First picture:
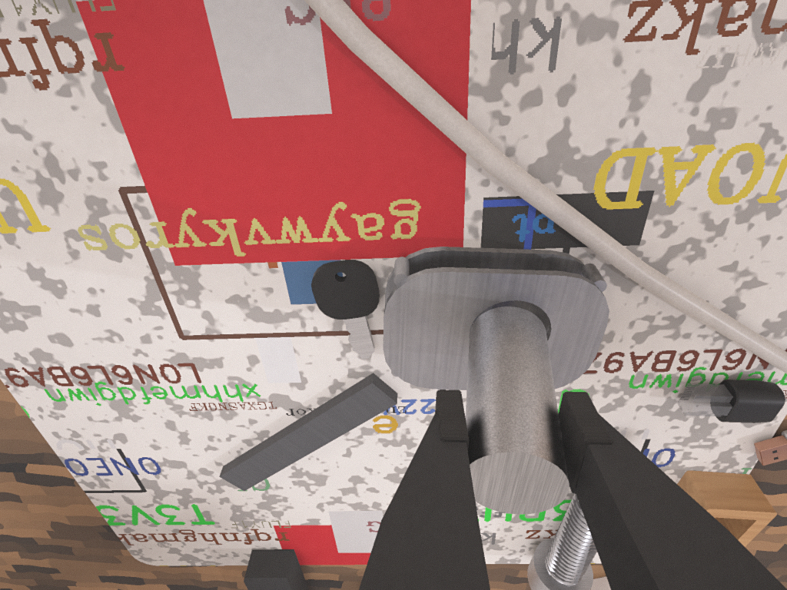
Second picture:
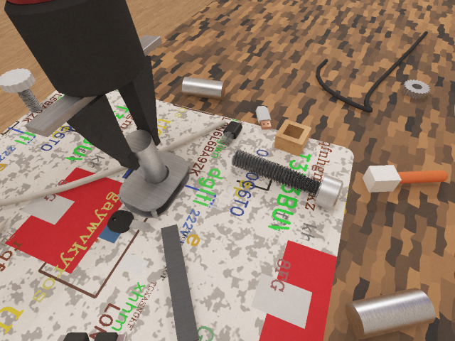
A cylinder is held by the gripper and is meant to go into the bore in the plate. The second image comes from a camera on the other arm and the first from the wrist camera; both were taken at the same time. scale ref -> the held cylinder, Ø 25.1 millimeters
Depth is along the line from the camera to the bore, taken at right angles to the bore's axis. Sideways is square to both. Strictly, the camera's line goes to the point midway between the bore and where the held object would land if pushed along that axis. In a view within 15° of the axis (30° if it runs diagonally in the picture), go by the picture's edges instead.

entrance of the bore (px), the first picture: (509, 333)
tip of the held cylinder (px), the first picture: (507, 336)
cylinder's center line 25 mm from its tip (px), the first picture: (509, 391)
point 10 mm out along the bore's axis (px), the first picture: (515, 353)
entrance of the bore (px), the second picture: (156, 173)
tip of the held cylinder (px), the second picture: (154, 173)
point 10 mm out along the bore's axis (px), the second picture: (154, 167)
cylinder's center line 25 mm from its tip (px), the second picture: (147, 159)
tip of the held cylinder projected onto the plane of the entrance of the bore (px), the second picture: (155, 174)
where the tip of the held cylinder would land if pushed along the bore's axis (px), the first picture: (506, 332)

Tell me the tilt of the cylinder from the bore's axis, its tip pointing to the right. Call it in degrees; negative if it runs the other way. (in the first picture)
8

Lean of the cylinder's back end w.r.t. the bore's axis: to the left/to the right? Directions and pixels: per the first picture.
left

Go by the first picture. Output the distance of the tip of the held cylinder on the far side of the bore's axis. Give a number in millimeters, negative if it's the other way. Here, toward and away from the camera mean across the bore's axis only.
-0.6

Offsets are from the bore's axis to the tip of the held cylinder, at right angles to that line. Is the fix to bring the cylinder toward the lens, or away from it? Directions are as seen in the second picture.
Away from the lens, 0.7 mm.

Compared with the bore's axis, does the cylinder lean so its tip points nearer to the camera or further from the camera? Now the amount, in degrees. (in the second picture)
6° further

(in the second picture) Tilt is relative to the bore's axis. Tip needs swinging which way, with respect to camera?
Toward the camera.
